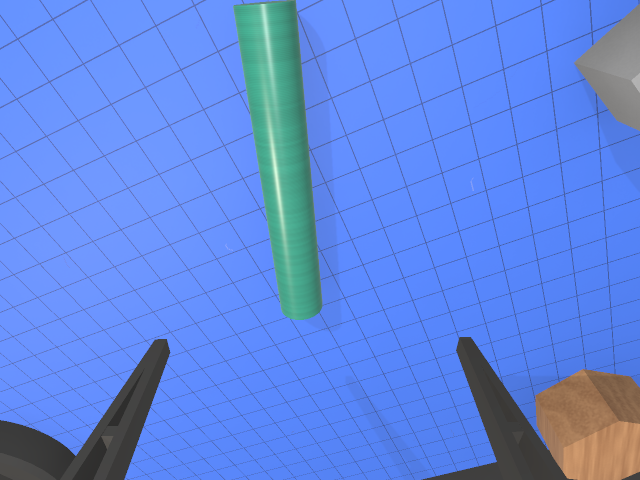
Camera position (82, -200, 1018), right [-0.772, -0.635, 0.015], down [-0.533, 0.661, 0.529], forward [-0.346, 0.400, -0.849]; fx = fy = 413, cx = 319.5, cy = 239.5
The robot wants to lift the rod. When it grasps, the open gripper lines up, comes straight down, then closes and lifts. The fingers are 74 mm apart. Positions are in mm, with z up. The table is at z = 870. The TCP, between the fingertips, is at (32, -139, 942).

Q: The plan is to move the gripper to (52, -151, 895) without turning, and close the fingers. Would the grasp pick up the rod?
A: No.

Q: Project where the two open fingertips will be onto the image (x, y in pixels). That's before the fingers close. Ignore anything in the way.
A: (176, 189) and (403, 189)

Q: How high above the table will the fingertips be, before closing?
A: 25 mm
